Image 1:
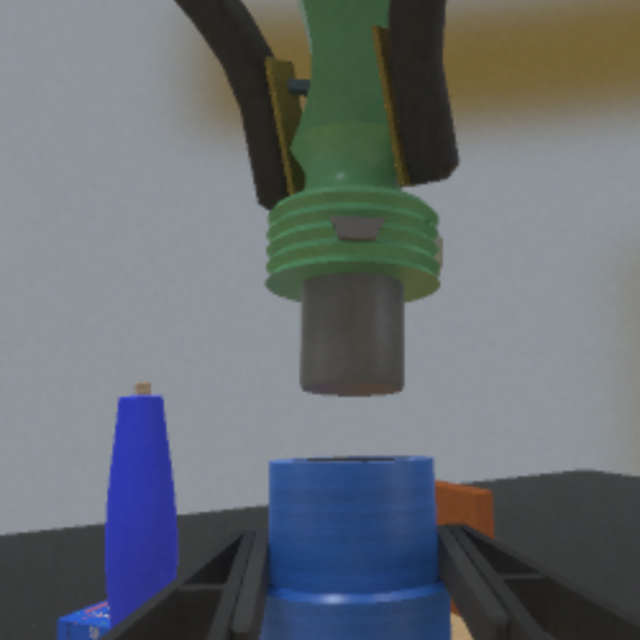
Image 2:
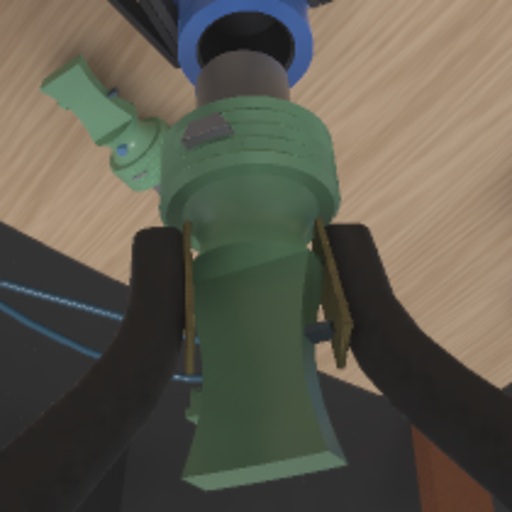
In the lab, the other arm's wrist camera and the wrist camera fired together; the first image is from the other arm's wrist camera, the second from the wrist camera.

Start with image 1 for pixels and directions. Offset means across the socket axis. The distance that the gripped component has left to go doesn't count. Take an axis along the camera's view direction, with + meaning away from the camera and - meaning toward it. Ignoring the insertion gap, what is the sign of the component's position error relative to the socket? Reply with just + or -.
-

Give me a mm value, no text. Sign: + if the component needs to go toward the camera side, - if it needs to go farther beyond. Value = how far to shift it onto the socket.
-1.8

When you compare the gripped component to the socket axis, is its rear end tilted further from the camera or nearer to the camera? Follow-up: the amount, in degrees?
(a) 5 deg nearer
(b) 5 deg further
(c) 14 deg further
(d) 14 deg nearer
b

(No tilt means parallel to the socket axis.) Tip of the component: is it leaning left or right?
Left.

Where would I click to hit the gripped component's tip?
(352, 389)

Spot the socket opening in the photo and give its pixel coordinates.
(351, 459)

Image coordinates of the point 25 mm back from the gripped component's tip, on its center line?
(352, 233)

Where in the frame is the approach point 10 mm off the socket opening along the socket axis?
(349, 393)

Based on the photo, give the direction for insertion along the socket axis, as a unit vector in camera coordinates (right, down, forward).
[0.03, 0.99, -0.15]

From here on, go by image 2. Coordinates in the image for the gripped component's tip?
(241, 82)

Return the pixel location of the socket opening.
(245, 51)

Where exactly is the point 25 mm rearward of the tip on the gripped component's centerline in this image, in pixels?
(249, 198)

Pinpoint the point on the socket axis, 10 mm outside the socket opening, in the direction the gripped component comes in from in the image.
(248, 86)

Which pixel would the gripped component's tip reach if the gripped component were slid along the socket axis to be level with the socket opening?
(239, 45)

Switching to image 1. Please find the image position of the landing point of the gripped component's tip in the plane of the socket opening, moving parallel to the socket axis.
(354, 459)

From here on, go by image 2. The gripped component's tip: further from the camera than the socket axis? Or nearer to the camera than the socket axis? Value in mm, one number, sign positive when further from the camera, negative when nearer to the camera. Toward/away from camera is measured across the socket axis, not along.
-1.5

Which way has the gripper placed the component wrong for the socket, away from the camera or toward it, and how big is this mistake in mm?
Toward the camera, 1.5 mm.

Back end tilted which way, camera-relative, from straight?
Away from the camera.

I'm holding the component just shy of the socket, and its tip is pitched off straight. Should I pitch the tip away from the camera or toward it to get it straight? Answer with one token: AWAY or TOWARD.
AWAY
